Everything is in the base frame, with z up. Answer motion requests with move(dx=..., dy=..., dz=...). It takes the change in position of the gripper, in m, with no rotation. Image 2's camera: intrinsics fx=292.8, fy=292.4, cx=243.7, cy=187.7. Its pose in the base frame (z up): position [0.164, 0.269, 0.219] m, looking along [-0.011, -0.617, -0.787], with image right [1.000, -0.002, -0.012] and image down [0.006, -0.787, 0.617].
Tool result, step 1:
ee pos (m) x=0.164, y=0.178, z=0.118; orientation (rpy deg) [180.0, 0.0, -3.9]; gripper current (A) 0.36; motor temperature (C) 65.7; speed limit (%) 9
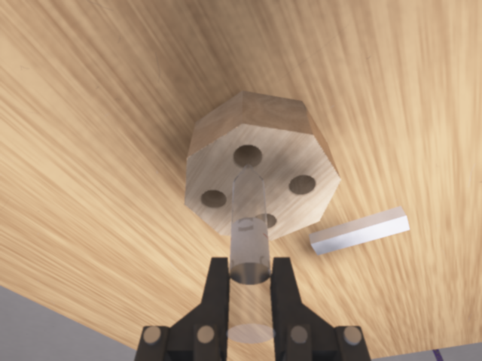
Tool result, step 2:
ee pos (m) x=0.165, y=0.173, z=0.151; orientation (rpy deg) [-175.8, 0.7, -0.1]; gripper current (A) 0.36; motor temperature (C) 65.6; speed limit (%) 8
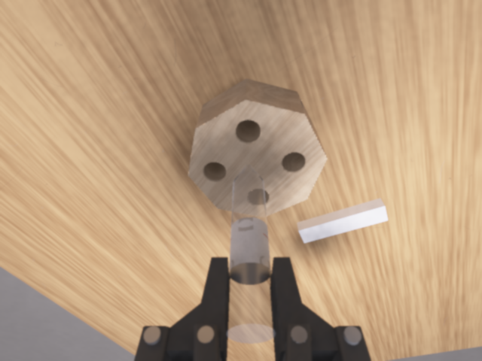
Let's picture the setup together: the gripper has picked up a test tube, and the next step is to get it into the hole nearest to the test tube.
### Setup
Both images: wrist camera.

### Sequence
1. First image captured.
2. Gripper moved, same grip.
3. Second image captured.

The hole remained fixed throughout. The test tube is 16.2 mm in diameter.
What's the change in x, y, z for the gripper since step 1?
x=0.001, y=-0.005, z=0.033
